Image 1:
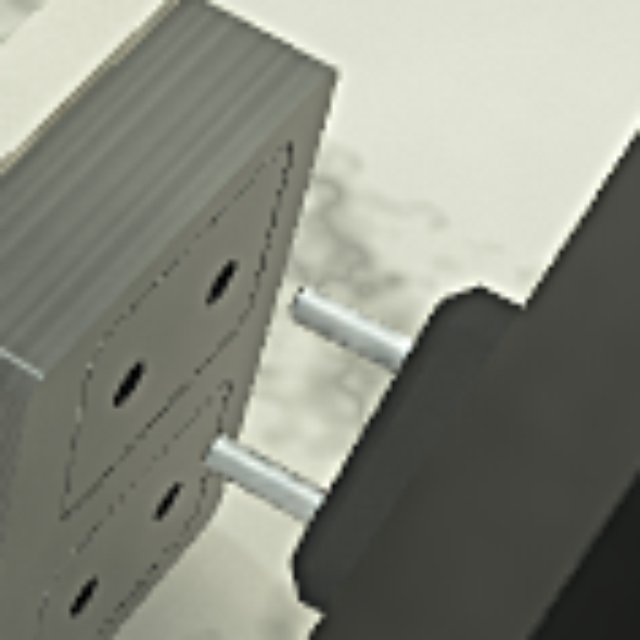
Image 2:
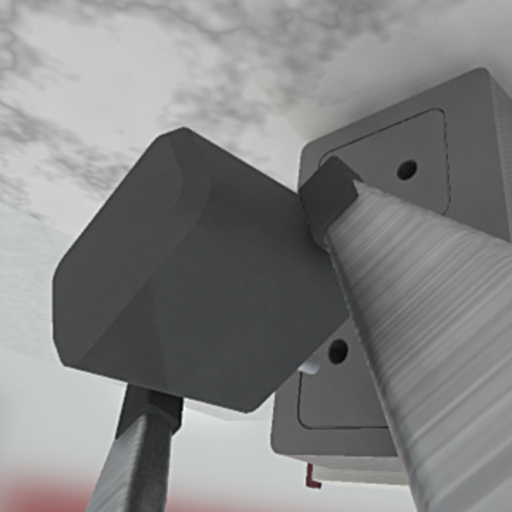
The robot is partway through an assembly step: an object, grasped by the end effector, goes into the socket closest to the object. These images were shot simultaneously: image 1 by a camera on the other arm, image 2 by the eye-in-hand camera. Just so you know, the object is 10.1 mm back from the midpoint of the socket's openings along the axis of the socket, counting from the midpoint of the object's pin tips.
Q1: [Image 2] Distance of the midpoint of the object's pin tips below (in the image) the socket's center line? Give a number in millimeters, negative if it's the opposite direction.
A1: 0

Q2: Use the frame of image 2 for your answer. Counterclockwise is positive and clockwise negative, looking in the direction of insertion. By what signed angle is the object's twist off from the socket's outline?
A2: +34°

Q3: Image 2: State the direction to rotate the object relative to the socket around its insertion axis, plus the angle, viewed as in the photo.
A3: clockwise, 34°

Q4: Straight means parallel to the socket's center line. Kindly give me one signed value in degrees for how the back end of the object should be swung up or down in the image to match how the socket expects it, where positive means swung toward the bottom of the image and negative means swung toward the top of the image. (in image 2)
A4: -2°

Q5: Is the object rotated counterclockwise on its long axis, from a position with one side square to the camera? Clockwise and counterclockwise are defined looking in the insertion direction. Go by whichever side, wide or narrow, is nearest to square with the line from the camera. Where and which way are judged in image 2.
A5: no

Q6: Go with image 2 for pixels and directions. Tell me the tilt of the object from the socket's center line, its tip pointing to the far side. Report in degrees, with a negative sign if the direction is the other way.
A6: 0
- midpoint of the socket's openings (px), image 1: (176, 332)
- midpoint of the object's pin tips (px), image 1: (253, 375)
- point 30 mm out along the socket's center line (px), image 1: (408, 469)
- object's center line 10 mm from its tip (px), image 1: (332, 417)
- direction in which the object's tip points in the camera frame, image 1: [-0.79, -0.47, 0.39]
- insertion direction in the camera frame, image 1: [-0.78, -0.51, 0.37]
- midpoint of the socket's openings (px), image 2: (372, 347)
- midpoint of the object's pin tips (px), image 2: (343, 334)
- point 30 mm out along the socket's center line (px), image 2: (280, 301)
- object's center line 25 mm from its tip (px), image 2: (258, 298)
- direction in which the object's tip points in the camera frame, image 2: [0.72, 0.43, 0.55]
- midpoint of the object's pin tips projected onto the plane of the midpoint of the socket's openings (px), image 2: (371, 348)
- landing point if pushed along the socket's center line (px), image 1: (177, 330)
